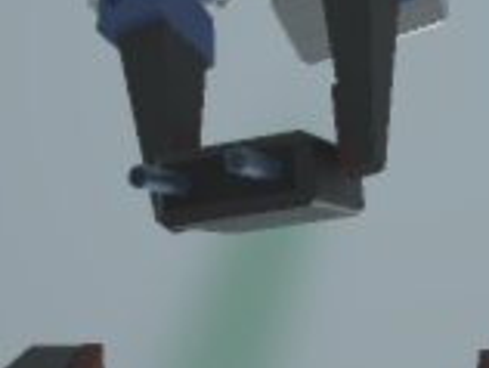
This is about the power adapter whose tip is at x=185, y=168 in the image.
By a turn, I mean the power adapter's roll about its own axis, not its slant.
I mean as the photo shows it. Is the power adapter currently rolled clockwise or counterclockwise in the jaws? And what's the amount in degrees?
7° clockwise

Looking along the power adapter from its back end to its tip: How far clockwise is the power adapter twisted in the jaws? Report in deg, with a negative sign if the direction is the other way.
-7

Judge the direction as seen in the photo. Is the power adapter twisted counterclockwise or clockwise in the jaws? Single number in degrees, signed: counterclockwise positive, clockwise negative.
-7
